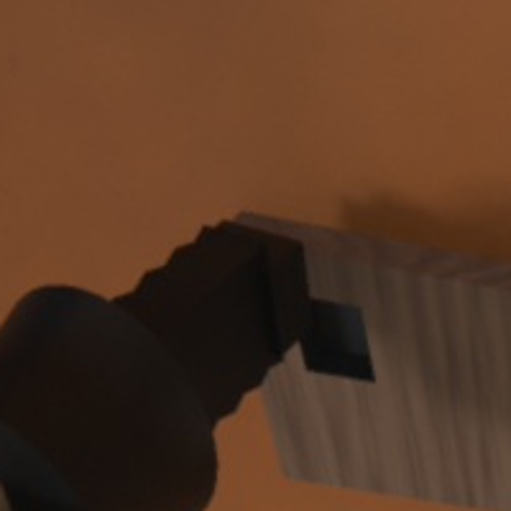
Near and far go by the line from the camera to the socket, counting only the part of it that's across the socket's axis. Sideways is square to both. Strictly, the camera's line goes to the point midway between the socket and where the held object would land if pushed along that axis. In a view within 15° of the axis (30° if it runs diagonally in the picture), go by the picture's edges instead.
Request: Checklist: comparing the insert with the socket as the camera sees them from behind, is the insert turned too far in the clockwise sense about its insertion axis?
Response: Yes
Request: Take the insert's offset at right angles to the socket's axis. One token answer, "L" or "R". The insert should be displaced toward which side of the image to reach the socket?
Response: R
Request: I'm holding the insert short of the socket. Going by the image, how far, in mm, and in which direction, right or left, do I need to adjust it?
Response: 13 mm, right
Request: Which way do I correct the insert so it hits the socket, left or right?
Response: right
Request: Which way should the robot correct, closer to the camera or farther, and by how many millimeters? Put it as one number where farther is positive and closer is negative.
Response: +12 mm
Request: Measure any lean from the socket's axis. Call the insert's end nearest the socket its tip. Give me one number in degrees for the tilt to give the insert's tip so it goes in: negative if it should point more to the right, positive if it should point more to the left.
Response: +2°
